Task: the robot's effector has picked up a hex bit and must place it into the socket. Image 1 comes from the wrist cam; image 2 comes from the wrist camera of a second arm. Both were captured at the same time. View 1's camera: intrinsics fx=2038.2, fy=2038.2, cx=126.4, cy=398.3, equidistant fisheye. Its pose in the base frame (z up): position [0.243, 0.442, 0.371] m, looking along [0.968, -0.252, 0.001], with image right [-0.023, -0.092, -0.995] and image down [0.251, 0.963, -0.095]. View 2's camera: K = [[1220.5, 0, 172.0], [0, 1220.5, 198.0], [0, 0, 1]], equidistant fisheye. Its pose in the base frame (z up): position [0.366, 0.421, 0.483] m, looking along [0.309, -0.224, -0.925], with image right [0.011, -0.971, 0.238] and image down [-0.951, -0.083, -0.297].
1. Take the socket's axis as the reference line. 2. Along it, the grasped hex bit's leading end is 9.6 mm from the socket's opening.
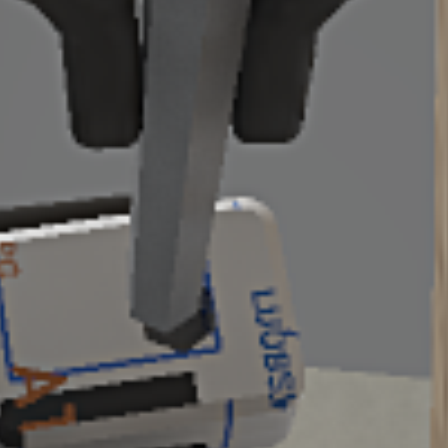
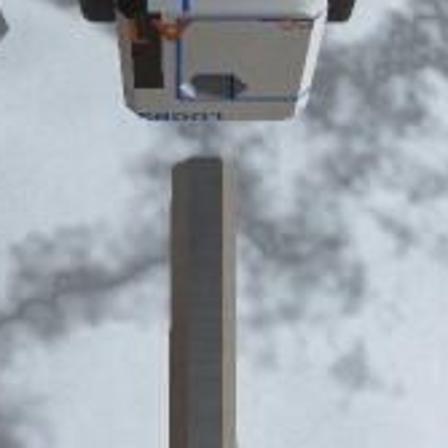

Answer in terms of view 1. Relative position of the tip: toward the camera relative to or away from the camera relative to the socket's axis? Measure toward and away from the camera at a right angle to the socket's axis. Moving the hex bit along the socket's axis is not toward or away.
toward
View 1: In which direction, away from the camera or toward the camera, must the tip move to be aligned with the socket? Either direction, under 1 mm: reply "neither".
away
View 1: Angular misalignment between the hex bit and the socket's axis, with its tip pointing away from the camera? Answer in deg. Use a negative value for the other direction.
0
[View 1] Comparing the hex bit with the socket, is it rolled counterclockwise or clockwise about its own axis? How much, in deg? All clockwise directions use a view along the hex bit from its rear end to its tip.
clockwise, 4 degrees
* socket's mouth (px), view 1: [177, 314]
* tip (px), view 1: [162, 297]
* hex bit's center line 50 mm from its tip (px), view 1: [188, 57]
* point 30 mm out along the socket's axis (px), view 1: [186, 198]
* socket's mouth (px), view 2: [214, 87]
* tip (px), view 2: [203, 165]
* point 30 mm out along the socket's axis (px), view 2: [216, 363]
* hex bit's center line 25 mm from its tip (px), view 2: [202, 407]
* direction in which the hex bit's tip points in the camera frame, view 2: [0.01, -0.95, 0.32]
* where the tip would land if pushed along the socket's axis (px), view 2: [203, 80]
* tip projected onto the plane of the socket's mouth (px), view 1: [160, 330]
